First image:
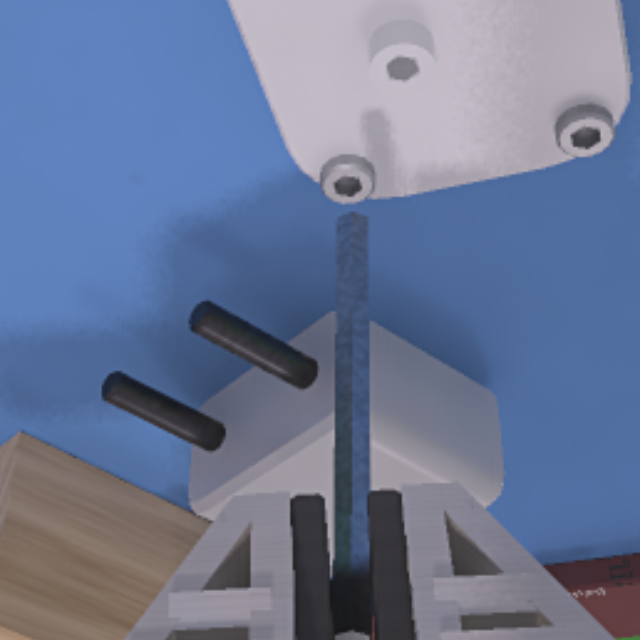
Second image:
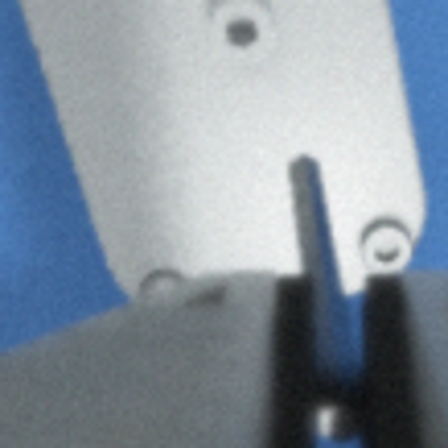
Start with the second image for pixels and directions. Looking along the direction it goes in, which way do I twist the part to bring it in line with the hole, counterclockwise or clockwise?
Twist it 13° counterclockwise.
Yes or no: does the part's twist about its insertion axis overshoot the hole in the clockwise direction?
Yes
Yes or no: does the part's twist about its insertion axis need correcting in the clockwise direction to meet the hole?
No
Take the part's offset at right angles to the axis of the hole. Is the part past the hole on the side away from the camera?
Yes
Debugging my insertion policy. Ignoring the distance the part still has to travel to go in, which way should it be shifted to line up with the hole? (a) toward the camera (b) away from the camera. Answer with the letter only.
a
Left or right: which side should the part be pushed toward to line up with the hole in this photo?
left
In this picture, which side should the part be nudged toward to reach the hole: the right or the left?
It should be nudged toward the left.
